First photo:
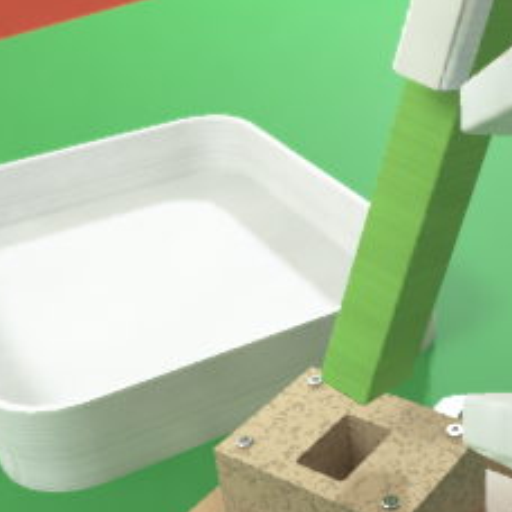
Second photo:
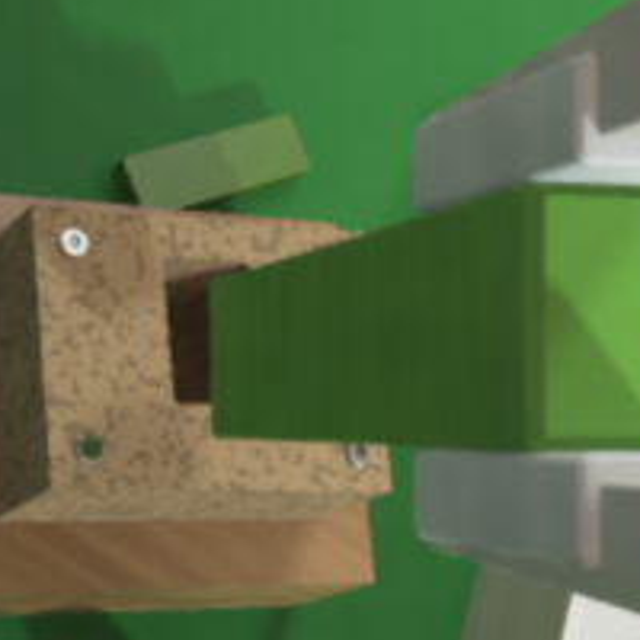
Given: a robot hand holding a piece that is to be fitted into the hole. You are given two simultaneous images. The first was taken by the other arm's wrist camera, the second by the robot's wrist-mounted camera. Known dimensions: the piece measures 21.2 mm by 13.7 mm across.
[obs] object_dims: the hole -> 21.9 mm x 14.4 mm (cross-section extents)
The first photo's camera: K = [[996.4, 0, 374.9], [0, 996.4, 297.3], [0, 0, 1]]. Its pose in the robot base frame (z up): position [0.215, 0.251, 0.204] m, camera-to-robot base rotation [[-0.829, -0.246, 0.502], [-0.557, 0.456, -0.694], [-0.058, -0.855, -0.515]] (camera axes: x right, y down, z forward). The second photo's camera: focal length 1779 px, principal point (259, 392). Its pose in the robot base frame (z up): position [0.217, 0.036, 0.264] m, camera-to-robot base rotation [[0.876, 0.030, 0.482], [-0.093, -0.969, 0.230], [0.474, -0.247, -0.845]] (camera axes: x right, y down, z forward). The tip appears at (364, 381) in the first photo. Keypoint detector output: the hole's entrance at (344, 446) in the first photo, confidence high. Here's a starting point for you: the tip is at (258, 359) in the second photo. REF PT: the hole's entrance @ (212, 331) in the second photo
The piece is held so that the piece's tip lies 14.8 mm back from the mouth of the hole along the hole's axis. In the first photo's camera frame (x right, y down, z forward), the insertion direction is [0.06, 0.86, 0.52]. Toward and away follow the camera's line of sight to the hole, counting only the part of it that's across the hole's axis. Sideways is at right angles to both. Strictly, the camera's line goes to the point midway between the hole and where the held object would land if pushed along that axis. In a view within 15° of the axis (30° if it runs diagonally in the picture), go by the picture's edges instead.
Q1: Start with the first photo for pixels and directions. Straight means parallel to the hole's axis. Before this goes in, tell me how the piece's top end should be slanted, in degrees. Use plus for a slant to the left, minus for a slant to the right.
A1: +19°
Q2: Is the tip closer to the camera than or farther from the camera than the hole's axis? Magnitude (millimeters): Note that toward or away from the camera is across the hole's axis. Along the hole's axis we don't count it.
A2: 5.5 mm farther
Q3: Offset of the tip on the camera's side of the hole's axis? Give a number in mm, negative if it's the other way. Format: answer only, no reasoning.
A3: -5.5
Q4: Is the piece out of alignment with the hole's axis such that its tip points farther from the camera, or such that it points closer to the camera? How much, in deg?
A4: 3 degrees closer
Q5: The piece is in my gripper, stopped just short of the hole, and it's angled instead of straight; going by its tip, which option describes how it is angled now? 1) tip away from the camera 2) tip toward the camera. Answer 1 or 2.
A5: 2
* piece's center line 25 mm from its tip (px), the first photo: (393, 291)
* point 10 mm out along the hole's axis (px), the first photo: (341, 413)
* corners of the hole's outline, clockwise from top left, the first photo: (293, 462), (346, 413), (393, 430), (342, 482)
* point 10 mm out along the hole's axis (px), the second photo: (245, 311)
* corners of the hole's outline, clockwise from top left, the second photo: (161, 255), (249, 261), (263, 407), (173, 404)
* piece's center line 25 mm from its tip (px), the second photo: (313, 352)
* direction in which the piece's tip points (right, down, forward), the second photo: [-0.27, 0.01, 0.96]
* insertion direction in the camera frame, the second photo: [-0.47, 0.25, 0.85]
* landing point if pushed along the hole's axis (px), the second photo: (208, 386)
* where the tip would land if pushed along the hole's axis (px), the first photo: (368, 429)
